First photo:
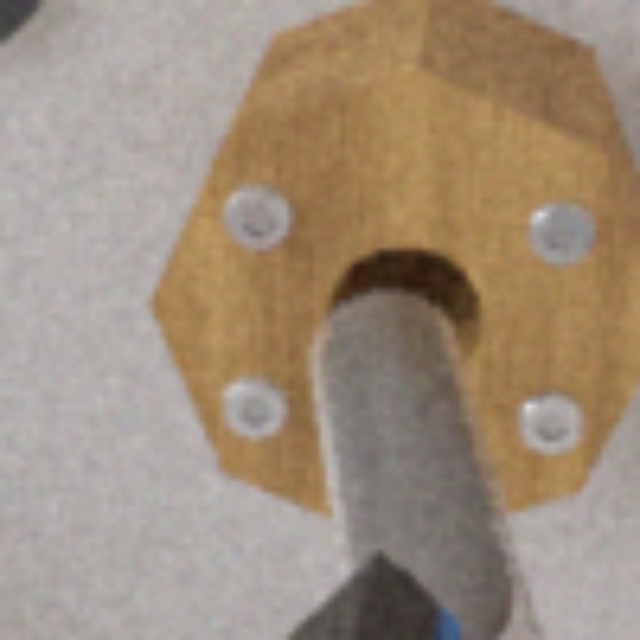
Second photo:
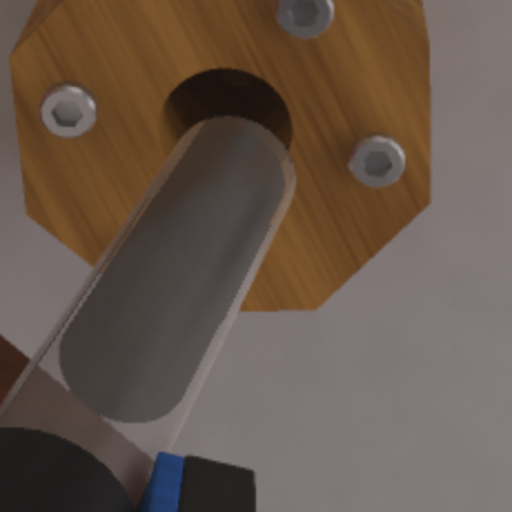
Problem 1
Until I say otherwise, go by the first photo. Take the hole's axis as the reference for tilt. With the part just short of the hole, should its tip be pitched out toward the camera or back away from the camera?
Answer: Back away from the camera
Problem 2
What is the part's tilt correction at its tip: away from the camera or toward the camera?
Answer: The tip needs 3° away from the camera.
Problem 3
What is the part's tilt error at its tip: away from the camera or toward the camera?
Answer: The tip is off by 3° toward the camera.
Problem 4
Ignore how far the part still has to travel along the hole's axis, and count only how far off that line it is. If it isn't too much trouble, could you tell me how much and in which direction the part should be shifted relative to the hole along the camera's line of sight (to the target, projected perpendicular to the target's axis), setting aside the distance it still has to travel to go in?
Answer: 0.7 mm away from the camera
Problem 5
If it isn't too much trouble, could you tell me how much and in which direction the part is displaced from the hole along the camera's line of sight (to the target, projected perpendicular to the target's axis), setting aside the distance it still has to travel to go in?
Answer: 0.7 mm toward the camera
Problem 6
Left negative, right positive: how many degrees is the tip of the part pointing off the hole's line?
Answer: -11°
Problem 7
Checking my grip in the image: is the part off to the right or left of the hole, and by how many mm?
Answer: Left, 1.5 mm
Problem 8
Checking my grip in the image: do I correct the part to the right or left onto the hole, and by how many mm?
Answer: Right, 1.5 mm
